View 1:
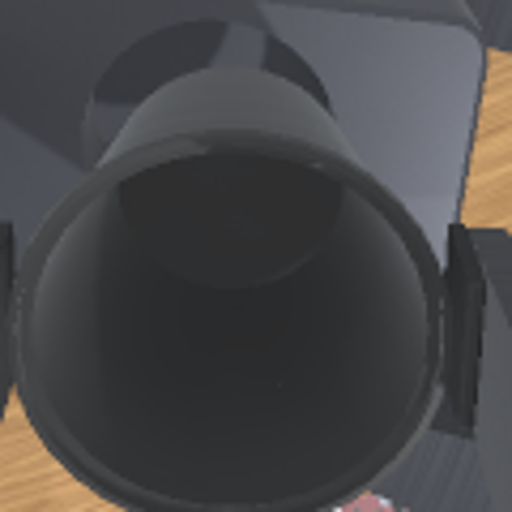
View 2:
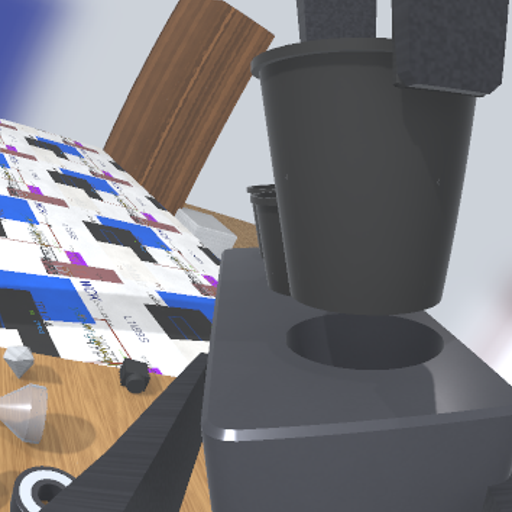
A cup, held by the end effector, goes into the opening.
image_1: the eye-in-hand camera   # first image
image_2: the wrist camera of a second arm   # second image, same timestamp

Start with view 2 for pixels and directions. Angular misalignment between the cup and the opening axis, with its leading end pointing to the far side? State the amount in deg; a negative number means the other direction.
0

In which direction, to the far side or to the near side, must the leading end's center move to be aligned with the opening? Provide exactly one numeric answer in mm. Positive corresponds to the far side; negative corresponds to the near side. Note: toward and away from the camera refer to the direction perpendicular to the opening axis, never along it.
3.2

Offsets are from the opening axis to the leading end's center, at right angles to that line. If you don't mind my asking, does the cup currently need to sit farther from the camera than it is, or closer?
farther
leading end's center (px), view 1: (230, 182)
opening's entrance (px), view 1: (209, 144)
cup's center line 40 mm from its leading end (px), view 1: (230, 315)
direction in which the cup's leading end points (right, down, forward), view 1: [0.01, -0.32, 0.95]
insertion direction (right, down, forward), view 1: [0.01, -0.32, 0.95]
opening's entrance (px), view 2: (364, 337)
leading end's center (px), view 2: (366, 291)
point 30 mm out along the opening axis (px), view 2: (368, 204)
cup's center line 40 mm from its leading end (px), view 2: (369, 102)
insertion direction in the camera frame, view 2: [0.01, 0.94, 0.34]
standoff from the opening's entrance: 11.6 mm
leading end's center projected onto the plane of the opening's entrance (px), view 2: (364, 342)
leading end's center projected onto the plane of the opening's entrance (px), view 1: (230, 153)
